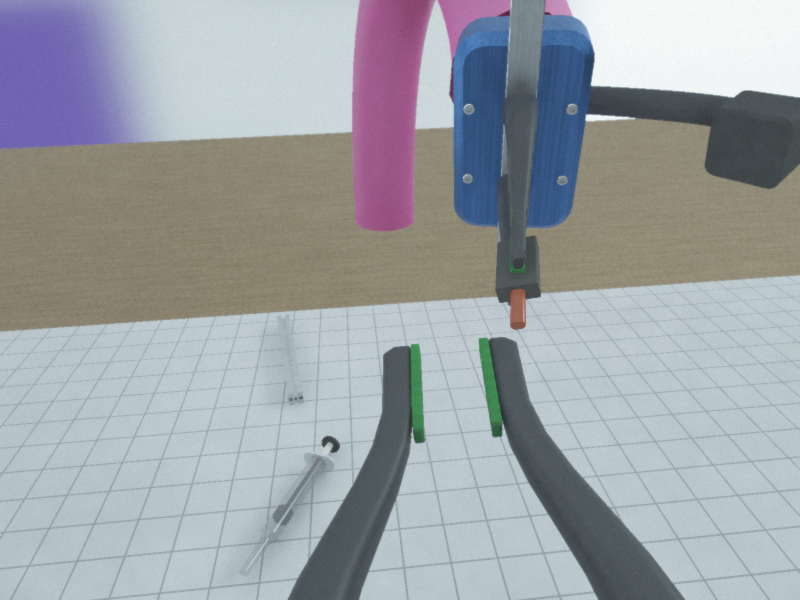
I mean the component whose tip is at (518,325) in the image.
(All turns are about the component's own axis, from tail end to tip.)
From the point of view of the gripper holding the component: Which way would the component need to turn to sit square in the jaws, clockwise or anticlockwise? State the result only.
anticlockwise
